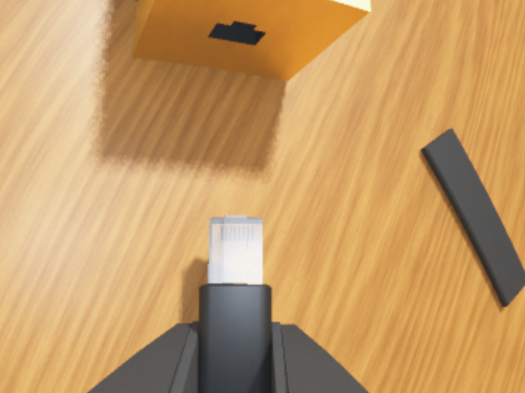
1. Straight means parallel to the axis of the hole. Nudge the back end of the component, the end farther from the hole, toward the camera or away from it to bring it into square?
Away from it
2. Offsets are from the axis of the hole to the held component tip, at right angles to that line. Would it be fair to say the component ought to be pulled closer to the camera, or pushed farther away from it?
pulled
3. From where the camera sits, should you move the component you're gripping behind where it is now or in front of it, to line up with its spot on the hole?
In front
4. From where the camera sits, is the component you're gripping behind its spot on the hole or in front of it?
Behind
